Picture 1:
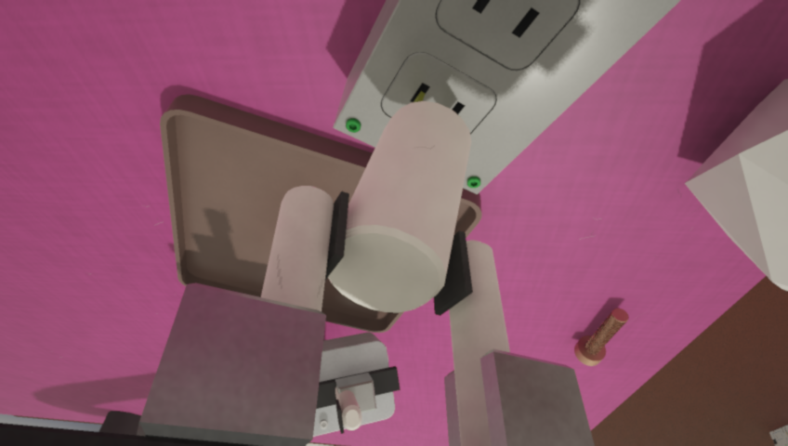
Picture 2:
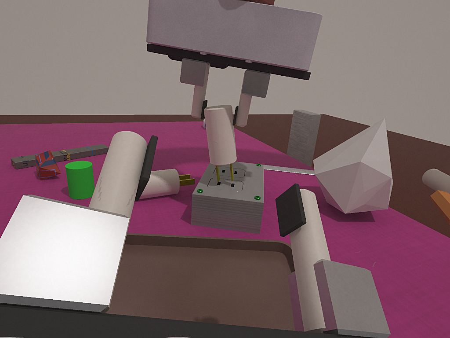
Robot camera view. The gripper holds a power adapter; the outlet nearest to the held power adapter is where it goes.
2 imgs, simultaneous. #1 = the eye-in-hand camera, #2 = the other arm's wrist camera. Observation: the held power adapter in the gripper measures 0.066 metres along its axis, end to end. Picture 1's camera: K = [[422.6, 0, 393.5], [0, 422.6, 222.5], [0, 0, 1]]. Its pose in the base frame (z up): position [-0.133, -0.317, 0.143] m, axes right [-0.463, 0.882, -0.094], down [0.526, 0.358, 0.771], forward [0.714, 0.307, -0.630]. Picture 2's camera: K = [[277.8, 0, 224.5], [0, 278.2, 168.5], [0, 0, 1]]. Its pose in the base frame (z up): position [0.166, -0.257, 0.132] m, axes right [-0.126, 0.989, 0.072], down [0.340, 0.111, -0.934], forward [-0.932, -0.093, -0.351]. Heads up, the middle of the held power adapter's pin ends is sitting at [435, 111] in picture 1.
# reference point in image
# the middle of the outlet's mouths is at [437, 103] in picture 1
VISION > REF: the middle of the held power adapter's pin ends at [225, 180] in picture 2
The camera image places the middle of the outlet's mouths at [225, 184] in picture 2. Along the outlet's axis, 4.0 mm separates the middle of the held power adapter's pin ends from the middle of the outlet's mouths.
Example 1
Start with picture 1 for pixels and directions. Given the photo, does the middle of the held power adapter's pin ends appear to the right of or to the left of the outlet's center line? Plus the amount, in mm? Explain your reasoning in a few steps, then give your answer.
Tip at [435, 111], outlet at [437, 103]
Gap along the axis ≈ 4.0 mm
Pushed straight in, it lands at [436, 103]
Its miss has a component of 1.5 px to the left
Scale that way ≈ 3.23 px/mm
Offset = 1.5 / 3.23 = 0.5 mm
Answer: left, 0.5 mm
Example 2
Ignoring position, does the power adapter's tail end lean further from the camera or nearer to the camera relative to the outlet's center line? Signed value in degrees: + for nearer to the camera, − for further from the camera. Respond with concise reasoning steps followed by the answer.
Tip at [435, 111]
50 mm back along its center line: [398, 222]
If it were straight, that would be at [428, 242]
The difference has a component of 15.5 px nearer to the camera
At about 2.73 px/mm, that's 15.5 / 2.73 = 5.7 mm
Its tail end leans asin(5.7 / 50) = 7° that way, so its tip points further from the camera
Answer: 7
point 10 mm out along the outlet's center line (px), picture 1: [436, 123]
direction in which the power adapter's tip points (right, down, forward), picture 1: [0.23, -0.68, 0.70]
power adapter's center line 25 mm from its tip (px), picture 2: [222, 153]
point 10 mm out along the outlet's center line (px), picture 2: [226, 174]
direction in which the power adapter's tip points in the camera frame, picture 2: [0.10, 0.95, 0.30]
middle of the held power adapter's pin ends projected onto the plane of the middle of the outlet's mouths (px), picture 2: [225, 184]
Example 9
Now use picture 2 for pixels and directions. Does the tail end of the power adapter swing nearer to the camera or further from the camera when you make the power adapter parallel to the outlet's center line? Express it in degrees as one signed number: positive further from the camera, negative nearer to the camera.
-3
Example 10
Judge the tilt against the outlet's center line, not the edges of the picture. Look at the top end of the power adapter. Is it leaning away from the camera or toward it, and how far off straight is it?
Away from the camera, 3 degrees
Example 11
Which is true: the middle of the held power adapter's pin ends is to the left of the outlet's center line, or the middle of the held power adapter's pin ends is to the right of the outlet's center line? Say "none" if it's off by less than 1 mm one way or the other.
none
